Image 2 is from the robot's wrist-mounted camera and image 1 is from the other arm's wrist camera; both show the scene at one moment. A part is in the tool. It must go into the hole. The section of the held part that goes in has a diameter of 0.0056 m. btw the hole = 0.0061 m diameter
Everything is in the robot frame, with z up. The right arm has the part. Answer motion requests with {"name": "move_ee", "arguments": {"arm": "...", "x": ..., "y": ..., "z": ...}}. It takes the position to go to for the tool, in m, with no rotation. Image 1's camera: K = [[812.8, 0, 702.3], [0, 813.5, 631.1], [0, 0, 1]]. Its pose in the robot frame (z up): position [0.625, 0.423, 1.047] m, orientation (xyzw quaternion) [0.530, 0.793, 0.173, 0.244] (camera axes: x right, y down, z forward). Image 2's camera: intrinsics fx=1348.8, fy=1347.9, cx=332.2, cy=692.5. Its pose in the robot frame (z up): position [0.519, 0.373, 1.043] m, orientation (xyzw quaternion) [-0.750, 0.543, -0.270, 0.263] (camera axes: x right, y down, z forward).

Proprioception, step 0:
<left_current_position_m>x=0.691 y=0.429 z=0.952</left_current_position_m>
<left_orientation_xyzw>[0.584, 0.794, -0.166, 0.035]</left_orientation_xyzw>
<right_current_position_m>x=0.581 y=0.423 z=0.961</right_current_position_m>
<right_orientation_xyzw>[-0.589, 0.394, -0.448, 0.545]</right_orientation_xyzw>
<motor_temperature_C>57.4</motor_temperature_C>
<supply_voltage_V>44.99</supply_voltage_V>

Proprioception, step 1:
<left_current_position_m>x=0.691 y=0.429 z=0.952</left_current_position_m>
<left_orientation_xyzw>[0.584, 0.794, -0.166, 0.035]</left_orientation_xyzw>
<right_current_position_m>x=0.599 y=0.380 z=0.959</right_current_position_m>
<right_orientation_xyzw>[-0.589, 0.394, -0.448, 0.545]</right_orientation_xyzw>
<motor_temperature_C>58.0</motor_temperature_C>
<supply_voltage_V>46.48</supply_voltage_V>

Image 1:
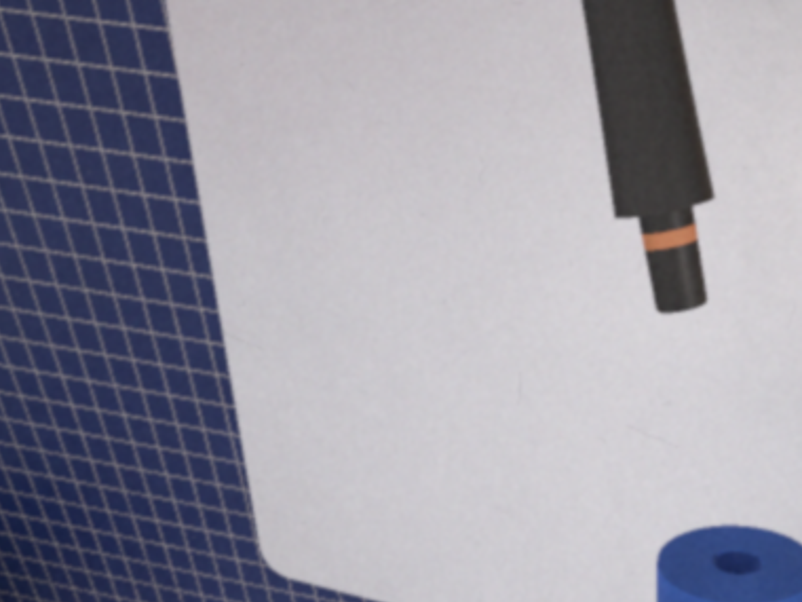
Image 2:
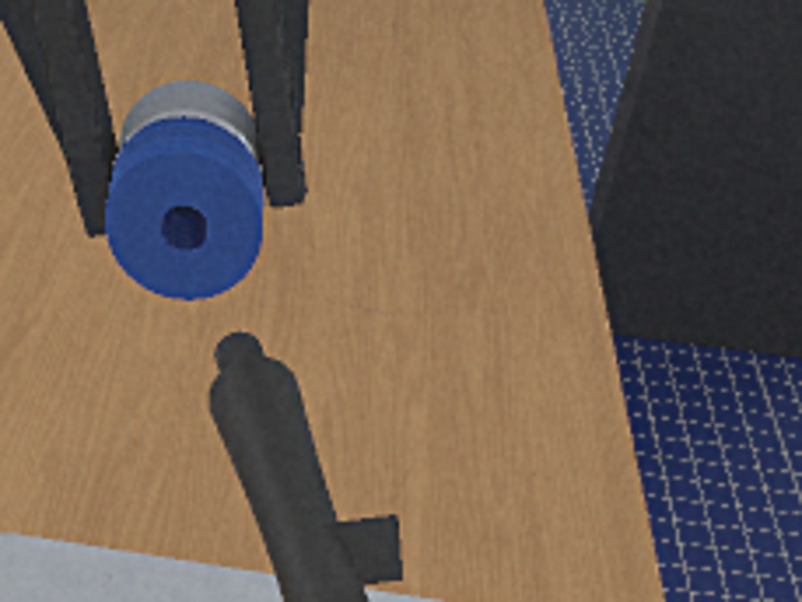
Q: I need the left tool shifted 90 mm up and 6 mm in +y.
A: {"name": "move_ee", "arguments": {"arm": "left", "x": 0.691, "y": 0.435, "z": 1.042}}

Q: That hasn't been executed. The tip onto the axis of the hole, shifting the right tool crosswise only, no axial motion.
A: {"name": "move_ee", "arguments": {"arm": "right", "x": 0.597, "y": 0.387, "z": 0.958}}
